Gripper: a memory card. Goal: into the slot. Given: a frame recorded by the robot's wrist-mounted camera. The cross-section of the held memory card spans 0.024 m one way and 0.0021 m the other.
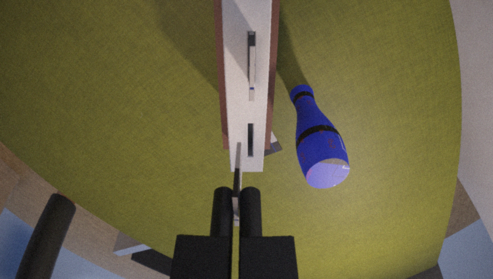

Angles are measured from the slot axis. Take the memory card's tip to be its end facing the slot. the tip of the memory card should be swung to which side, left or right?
left
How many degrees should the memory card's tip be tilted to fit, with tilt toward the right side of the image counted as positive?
-2°
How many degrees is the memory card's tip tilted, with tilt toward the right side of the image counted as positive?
2°
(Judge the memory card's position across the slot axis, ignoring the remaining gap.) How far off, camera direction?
3.1 mm too close to the camera.
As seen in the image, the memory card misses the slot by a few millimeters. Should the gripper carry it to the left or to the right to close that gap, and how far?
To the right, 5.7 mm
